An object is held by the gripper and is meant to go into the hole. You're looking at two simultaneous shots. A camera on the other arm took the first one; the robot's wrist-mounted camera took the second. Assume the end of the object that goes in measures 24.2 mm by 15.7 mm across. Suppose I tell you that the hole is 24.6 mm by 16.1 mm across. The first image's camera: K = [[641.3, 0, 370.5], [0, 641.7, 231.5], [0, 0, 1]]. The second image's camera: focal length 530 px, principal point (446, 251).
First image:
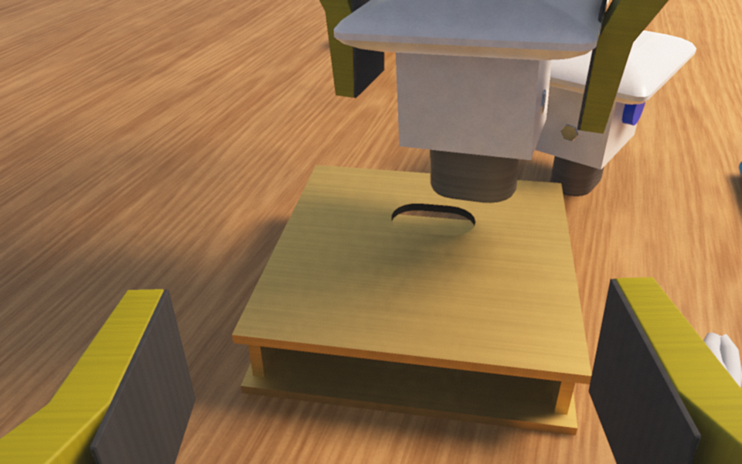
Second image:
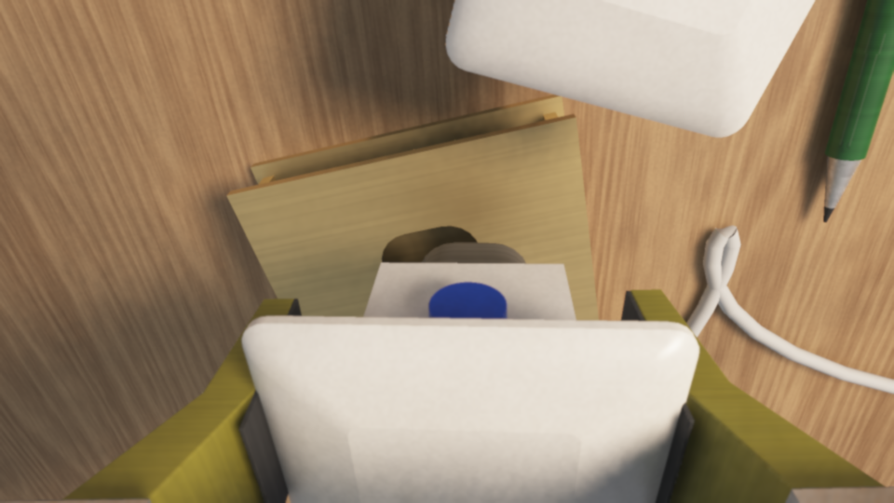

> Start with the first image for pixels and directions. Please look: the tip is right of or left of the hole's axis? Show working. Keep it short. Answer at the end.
Tip at (472, 187), hole at (433, 218)
Gap along the axis ≈ 10.9 mm
Pushed straight in, it lands at (469, 220)
Its miss has a component of 36.6 px right
Scale that way ≈ 3.45 px/mm
Offset = 36.6 / 3.45 = 10.6 mm
Final answer: right

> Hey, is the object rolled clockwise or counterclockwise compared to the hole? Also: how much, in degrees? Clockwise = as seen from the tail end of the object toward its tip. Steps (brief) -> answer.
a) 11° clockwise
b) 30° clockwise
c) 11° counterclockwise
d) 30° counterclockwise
Across its tip, its midline runs from (434, 183) to (513, 192)
Matched to the hole, that would run from (432, 186) to (514, 189)
So it's rolled about 11° clockwise
Final answer: a

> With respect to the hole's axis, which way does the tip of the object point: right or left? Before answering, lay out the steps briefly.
Tip at (472, 187)
50 mm back along its center line: (478, 5)
If it were straight, that would be at (490, 6)
The difference has a component of 12.5 px left
At about 4.23 px/mm, that's 12.5 / 4.23 = 3.0 mm
Its tail end leans asin(3.0 / 50) = 3° that way, so its tip points right
Final answer: right

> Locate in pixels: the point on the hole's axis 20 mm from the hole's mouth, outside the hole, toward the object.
(436, 157)

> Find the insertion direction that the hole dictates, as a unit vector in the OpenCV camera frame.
[0.01, 0.83, 0.56]

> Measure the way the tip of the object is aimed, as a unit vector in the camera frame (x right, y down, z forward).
[0.06, 0.84, 0.54]

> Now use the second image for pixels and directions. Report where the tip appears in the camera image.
(474, 271)

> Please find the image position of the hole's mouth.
(430, 258)

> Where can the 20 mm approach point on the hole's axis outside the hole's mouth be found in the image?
(427, 307)

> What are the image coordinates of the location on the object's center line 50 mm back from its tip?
(465, 461)

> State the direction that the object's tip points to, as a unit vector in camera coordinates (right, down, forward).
[0.07, -0.52, 0.85]

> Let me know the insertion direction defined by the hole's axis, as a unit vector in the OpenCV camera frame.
[0.01, -0.52, 0.85]

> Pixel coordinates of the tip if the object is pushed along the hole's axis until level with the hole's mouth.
(472, 246)
